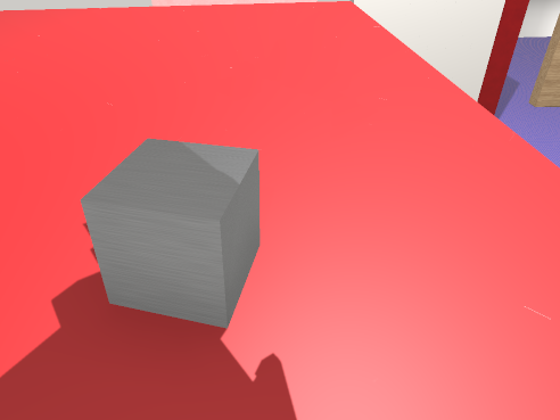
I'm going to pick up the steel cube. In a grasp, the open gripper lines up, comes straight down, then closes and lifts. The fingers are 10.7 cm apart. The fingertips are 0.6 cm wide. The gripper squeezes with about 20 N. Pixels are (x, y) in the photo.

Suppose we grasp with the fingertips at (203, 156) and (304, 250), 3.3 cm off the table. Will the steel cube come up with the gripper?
No
